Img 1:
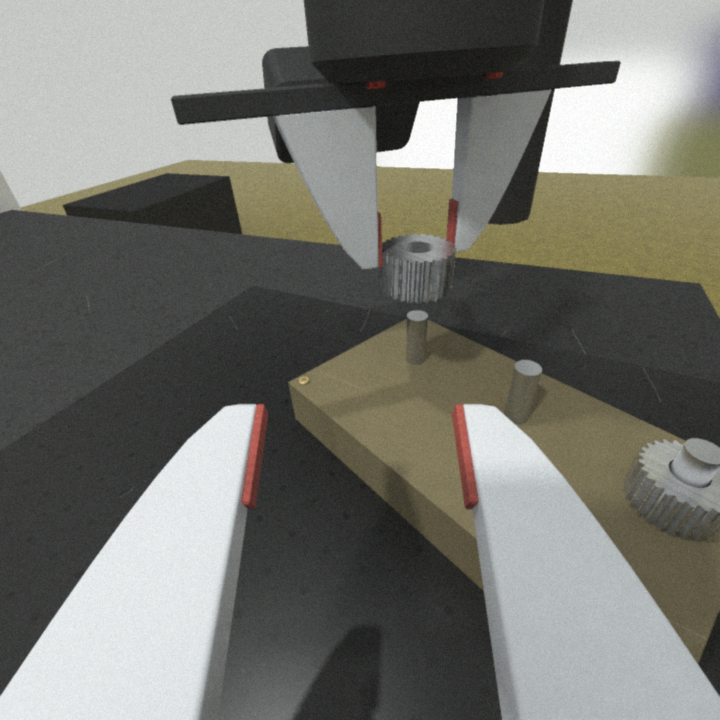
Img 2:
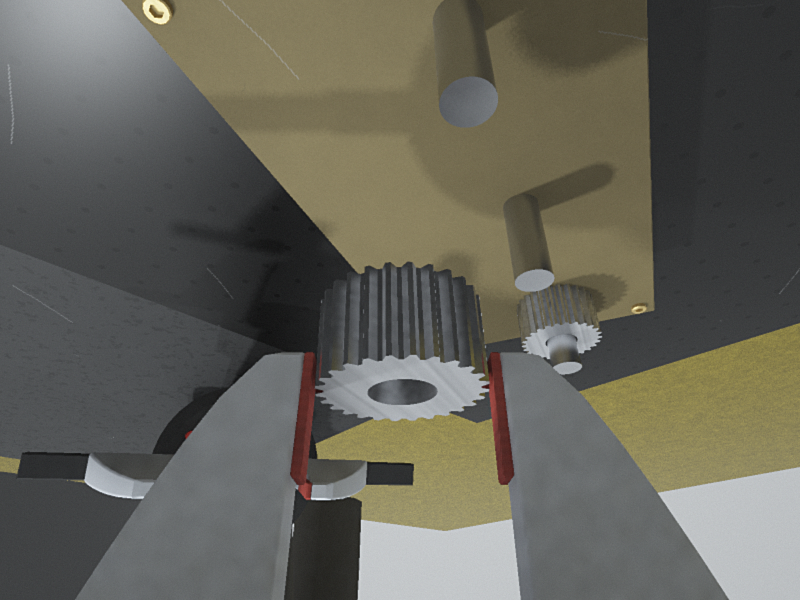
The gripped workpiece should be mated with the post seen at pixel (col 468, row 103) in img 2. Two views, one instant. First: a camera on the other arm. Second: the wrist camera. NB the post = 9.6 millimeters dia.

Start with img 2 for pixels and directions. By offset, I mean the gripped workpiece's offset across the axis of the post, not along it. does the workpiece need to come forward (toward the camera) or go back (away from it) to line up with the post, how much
forward, 19.6 mm

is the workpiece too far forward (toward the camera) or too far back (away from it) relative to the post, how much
too far back, 19.6 mm

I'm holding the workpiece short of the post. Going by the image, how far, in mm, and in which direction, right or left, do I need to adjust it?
13.3 mm, right

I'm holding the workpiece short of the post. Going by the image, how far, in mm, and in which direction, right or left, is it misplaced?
13.3 mm, left

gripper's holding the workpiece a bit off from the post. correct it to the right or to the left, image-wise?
to the right
